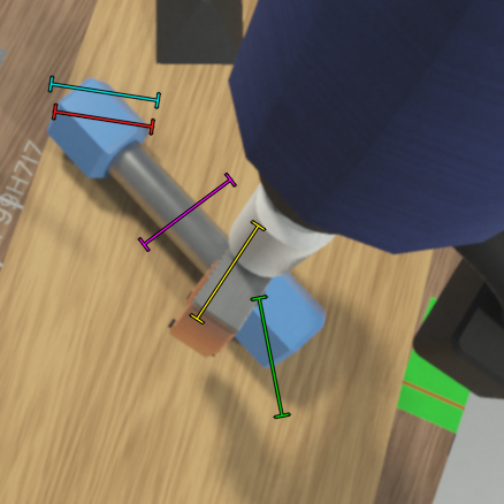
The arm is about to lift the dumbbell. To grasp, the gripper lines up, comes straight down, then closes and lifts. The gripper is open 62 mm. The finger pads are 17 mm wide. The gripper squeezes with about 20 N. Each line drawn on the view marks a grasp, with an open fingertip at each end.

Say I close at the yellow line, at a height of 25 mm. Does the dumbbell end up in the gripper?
No.
